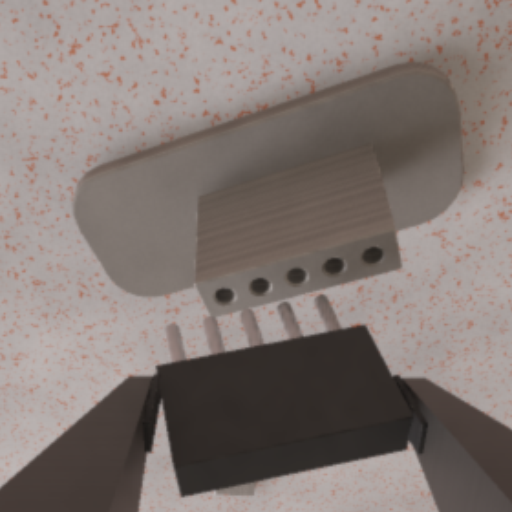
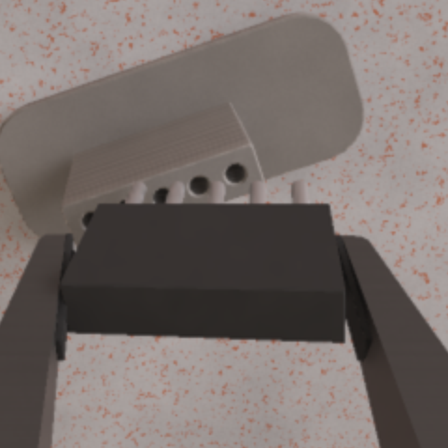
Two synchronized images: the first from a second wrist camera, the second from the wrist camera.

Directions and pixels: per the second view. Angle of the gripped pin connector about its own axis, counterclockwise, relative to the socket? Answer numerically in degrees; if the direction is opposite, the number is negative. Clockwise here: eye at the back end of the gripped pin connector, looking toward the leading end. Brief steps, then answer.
Across its leading end, its midline runs from (131, 188) to (307, 187)
Matched to the socket, that would run from (136, 207) to (303, 167)
So it's rolled about 14° clockwise
So: -14

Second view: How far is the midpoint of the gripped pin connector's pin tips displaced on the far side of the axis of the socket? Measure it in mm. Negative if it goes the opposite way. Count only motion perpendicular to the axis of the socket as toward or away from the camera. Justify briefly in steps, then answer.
The second view: leading end at (217, 187), socket at (163, 198)
The first view: leading end at (246, 315), socket at (296, 277)
Let g be the gap along the axis, d the offset away from the second view's camera, and s the offset to the right in the second view
s ≈ 11.3 mm
In the second view it looks -1.0 mm out along the axis: 0.41 g + 0.91 d - 0.09 s = -1.0
In the first view it looks 6.3 mm out along the axis: 0.64 g - 0.77 d + 0.02 s = 6.3
Solving: g = 6.2 mm, d = -2.8 mm
So: -2.8

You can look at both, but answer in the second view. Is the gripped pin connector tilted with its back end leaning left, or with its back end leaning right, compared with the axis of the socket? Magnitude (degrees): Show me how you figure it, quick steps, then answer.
Leading end at (217, 187)
30 mm back along its center line: (204, 274)
If it were straight, that would be at (240, 263)
The difference has a component of 36.8 px left
At about 6.35 px/mm, that's 36.8 / 6.35 = 5.8 mm
Its back end leans asin(5.8 / 30) = 11° that way, so its leading end points right
So: left, 11 degrees

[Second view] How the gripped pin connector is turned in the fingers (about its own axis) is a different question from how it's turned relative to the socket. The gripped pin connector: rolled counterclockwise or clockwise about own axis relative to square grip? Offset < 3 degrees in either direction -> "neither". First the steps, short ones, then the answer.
Across its leading end, its midline runs from (131, 188) to (307, 187)
Square in the fingers, that would run from (131, 180) to (306, 195)
So it's rolled about 6° counterclockwise
So: counterclockwise

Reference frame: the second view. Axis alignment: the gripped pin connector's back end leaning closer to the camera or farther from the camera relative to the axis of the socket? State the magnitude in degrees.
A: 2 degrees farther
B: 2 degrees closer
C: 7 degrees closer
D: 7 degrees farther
A

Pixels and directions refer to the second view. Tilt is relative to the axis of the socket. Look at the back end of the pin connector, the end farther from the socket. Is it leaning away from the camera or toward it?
Away
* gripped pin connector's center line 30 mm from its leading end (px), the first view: (281, 417)
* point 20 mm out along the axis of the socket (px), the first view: (304, 345)
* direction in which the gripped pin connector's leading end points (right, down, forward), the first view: [-0.19, -0.73, 0.66]
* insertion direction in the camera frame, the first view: [-0.01, -0.79, 0.61]
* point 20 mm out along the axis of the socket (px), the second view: (167, 243)
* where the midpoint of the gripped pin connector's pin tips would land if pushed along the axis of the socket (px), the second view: (213, 176)
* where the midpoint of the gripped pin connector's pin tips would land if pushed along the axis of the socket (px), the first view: (246, 295)
